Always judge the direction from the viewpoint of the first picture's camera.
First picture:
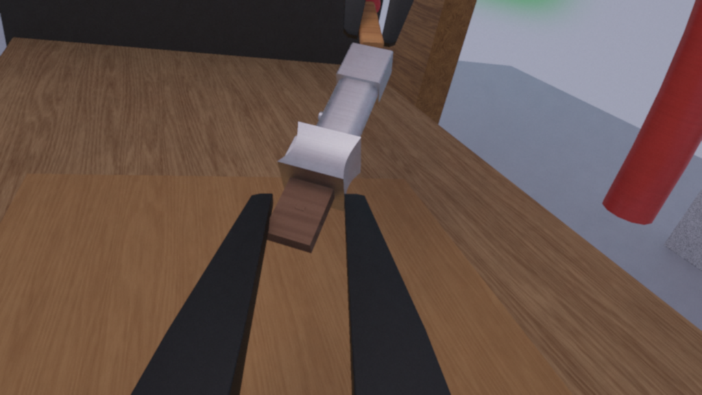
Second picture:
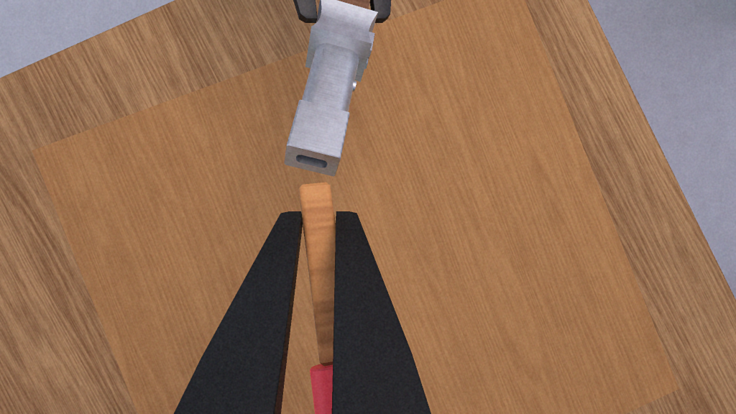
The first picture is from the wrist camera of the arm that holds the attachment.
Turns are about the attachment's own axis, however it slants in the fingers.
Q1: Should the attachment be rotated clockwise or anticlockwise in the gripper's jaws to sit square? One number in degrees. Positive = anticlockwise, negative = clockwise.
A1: -3
